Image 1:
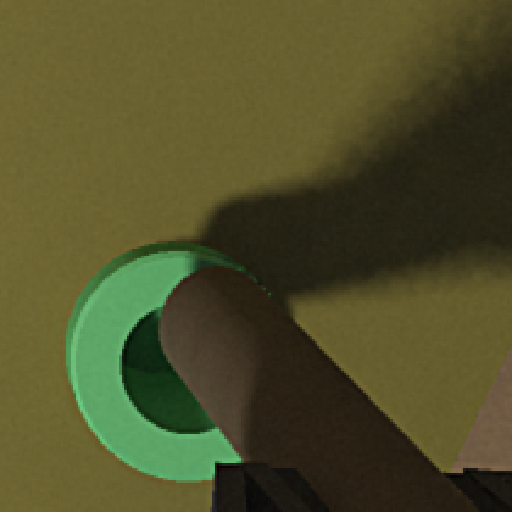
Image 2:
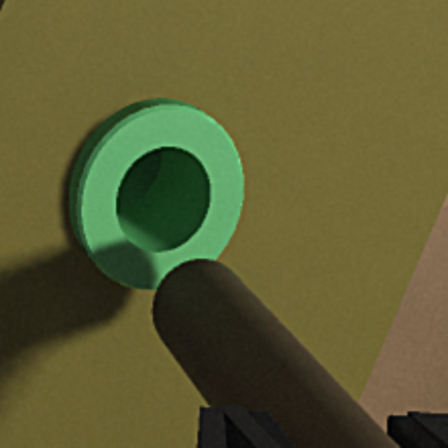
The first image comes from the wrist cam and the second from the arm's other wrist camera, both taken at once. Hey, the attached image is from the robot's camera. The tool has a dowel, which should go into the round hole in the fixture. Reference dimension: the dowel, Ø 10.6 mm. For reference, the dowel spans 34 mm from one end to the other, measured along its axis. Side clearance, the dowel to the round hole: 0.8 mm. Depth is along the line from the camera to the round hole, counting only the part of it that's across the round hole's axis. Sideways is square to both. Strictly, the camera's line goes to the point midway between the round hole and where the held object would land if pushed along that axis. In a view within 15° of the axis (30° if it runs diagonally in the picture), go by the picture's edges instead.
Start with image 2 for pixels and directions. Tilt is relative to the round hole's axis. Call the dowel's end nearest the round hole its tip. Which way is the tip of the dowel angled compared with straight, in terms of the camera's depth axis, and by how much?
Away from the camera, 7°

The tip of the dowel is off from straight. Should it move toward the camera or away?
toward

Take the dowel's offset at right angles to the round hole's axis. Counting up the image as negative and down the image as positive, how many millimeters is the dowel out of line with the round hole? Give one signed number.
+5.9 mm

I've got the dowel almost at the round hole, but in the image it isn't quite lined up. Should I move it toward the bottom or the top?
top

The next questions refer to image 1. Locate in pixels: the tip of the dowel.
(216, 326)

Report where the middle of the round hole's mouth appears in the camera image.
(184, 368)

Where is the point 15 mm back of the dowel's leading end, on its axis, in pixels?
(319, 447)

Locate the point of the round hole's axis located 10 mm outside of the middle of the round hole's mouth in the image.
(227, 440)

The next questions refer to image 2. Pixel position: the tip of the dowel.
(199, 308)

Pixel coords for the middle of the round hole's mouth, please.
(164, 199)

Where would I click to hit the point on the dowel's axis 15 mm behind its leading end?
(286, 412)

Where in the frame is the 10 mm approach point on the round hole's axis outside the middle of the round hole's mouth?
(221, 250)

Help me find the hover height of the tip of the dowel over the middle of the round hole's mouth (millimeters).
7.1 mm

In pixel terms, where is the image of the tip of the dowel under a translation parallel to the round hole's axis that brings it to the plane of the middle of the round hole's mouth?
(160, 268)

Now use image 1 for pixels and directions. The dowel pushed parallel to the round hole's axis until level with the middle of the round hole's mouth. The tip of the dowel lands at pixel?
(187, 283)

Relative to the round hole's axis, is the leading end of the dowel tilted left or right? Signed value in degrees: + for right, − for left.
-5
